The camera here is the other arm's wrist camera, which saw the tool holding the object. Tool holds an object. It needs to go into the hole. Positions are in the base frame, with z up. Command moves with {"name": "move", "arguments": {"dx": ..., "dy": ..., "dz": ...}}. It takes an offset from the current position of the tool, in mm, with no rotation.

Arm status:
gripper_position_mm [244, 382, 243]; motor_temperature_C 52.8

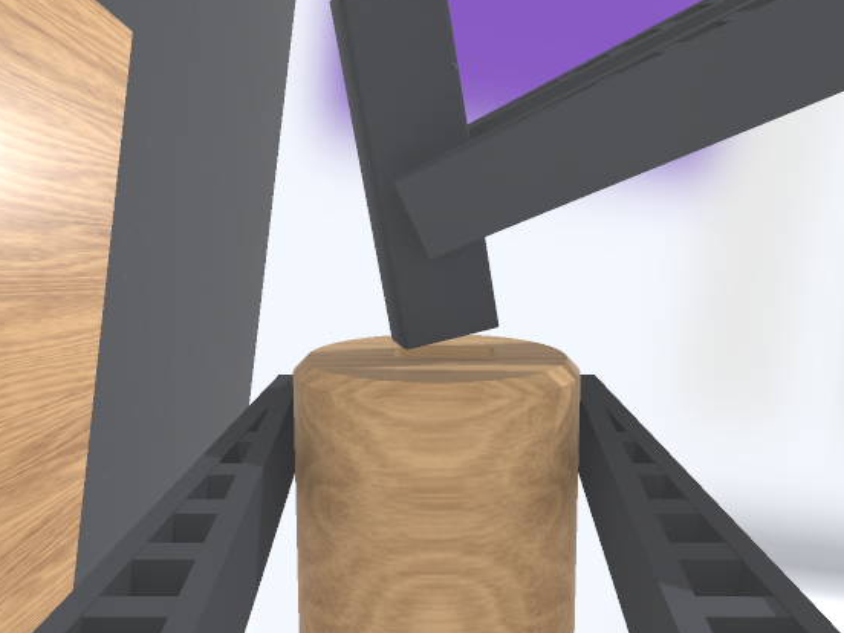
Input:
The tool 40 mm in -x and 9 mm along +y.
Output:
{"name": "move", "arguments": {"dx": -40, "dy": 9, "dz": 0}}
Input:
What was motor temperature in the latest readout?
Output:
52.8 C
